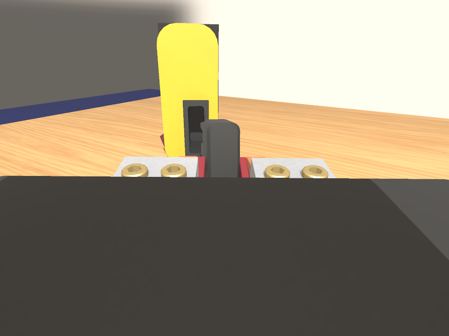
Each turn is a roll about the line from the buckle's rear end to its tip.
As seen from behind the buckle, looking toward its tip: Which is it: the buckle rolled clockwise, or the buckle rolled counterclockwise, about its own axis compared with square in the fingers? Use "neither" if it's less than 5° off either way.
neither
